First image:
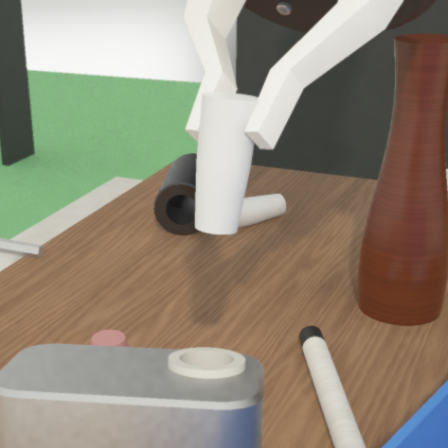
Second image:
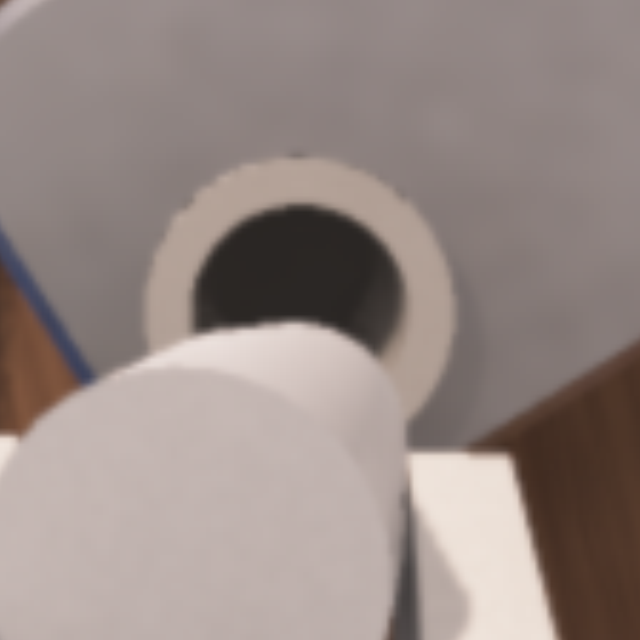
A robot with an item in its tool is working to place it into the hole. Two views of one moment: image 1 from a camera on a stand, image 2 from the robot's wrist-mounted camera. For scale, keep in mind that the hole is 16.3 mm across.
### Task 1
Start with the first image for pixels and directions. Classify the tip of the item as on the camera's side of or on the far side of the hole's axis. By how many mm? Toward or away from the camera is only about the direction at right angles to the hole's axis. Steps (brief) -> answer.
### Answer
Tip at (215, 228), hole at (206, 358)
Gap along the axis ≈ 39.4 mm
Pushed straight in, it lands at (213, 358)
Its miss has a component of 0.3 px away from the camera
Scale that way ≈ 1.0 px/mm
Offset = 0.3 / 1.0 = 0.3 mm
Final answer: Far side, 0.3 mm

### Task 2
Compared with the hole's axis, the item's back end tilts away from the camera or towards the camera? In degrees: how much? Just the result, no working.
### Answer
Towards, 7 degrees

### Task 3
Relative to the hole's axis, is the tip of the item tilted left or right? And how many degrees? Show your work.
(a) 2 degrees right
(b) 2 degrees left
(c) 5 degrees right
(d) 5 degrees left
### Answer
Tip at (215, 228)
30 mm back along its center line: (227, 126)
If it were straight, that would be at (218, 124)
The difference has a component of 9.8 px right
At about 3.56 px/mm, that's 9.8 / 3.56 = 2.8 mm
Its back end leans asin(2.8 / 30) = 5° that way, so its tip points left
Final answer: d
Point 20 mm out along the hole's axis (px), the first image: (207, 293)
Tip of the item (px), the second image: (295, 432)
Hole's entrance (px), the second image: (299, 312)
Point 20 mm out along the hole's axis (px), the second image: (309, 354)
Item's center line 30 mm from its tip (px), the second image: (213, 536)
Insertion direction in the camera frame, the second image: [-0.01, -0.01, 1.00]
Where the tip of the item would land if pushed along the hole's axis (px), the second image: (279, 331)
